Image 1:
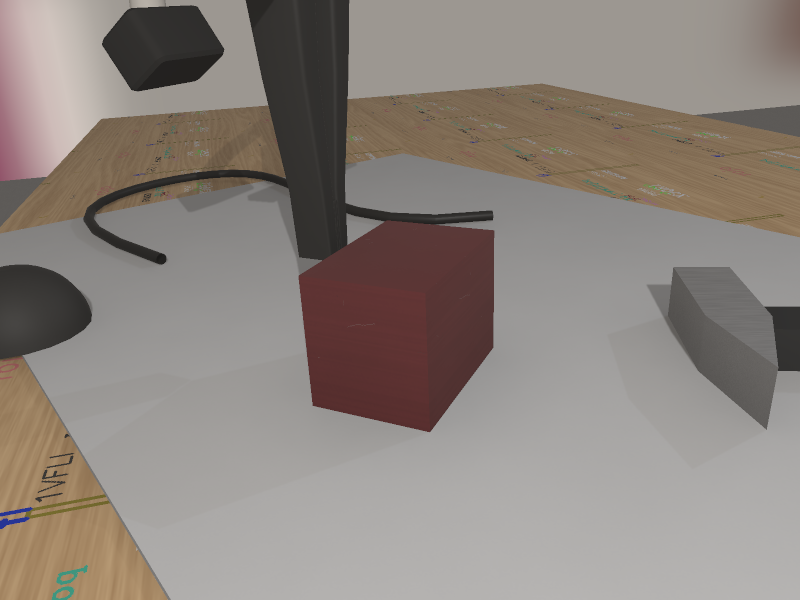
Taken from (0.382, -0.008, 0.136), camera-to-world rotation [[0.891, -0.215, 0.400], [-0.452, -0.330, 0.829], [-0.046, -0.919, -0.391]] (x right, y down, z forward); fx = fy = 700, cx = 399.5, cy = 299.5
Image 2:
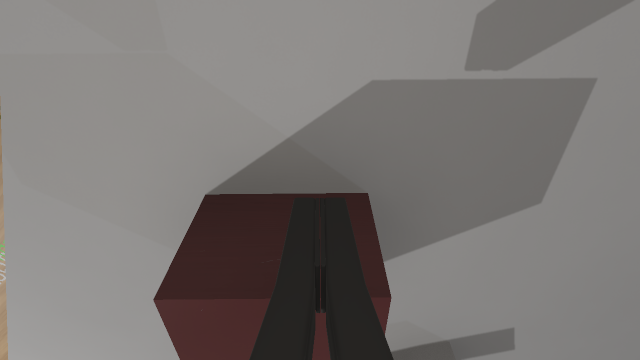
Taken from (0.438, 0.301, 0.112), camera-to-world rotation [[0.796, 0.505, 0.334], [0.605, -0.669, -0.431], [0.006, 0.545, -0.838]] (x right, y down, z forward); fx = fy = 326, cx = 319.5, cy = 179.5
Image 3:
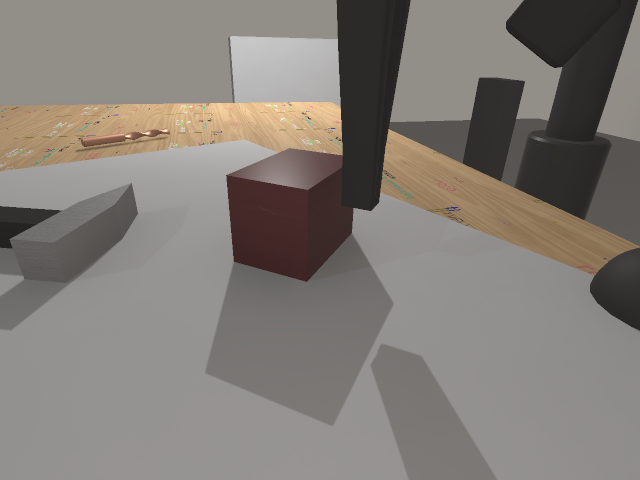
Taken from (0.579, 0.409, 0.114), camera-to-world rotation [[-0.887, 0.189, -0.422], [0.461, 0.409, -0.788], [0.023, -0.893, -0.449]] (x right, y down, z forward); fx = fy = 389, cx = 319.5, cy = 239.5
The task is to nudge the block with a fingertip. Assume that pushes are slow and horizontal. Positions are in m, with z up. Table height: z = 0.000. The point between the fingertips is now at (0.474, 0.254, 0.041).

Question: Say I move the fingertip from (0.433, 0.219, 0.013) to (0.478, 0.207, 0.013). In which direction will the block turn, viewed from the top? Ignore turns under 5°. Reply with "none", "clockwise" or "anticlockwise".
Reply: anticlockwise
